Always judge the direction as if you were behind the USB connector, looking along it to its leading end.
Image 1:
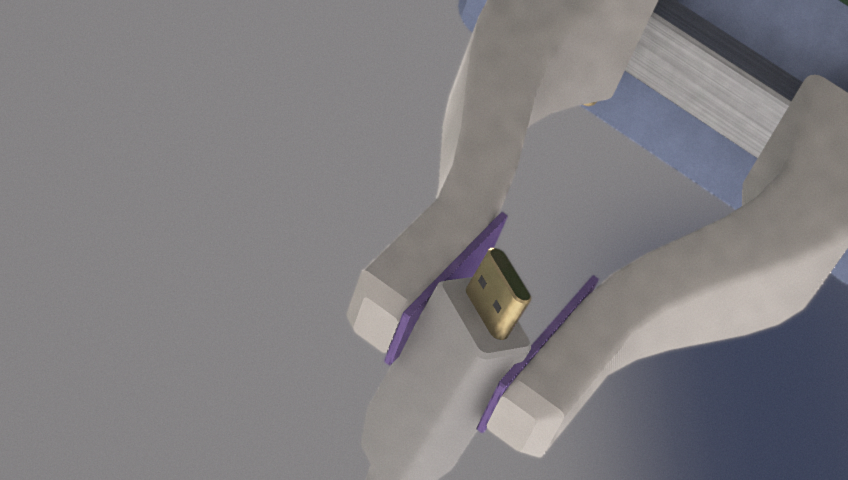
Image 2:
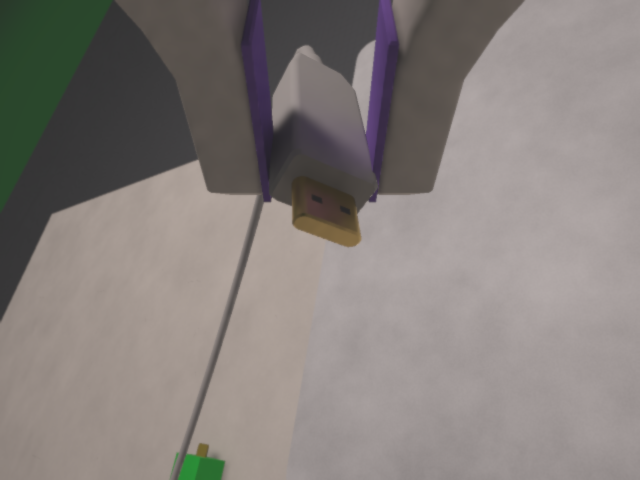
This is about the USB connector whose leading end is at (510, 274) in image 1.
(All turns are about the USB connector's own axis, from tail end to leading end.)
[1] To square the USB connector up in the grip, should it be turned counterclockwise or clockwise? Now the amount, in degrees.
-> clockwise, 29°

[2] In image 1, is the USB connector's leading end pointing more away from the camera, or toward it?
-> toward
